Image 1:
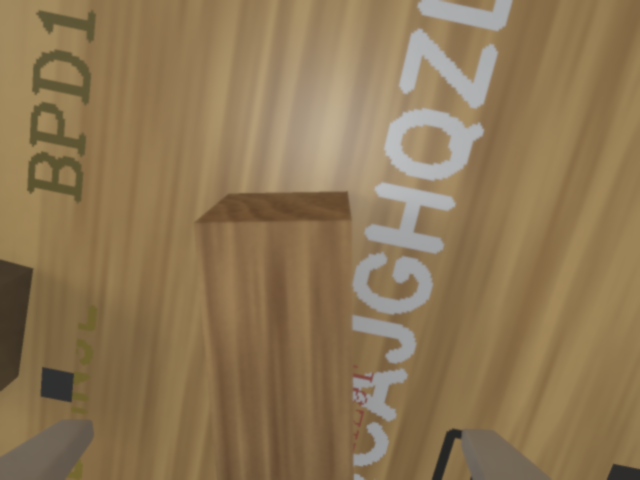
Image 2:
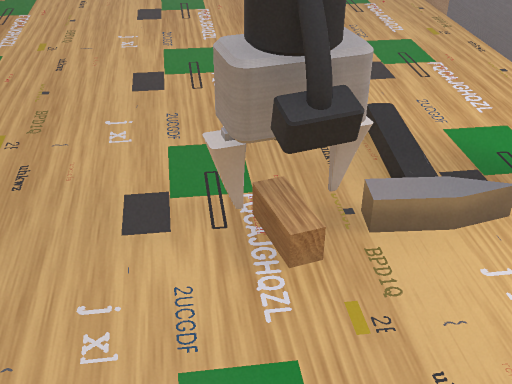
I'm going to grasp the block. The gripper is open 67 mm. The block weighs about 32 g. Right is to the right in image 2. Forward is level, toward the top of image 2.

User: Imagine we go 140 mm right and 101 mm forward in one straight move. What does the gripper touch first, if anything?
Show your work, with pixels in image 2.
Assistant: Path of the gripper's tip: (286, 198) to (443, 135)
Height above the table: 31 mm to 31 mm
Nothing is in the way.
Answer: Nothing
